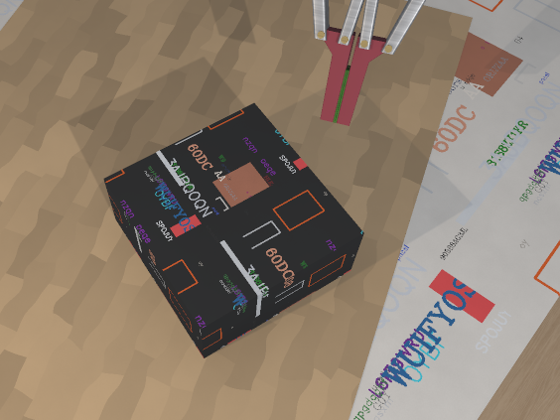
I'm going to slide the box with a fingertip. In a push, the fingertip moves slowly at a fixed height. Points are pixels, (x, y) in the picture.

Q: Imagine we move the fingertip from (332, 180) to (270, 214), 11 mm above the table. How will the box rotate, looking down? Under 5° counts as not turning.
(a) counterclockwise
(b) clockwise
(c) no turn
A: c
